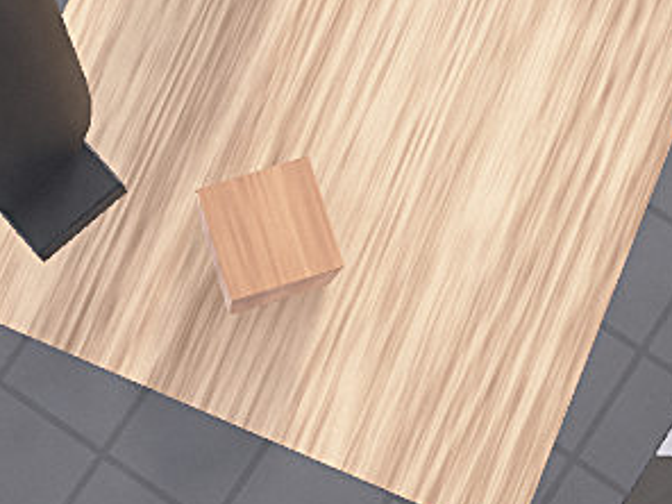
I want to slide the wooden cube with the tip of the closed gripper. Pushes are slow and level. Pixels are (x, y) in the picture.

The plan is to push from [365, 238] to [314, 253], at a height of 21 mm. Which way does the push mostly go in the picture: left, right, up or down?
left

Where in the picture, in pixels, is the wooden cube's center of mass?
[266, 240]

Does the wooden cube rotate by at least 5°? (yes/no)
yes
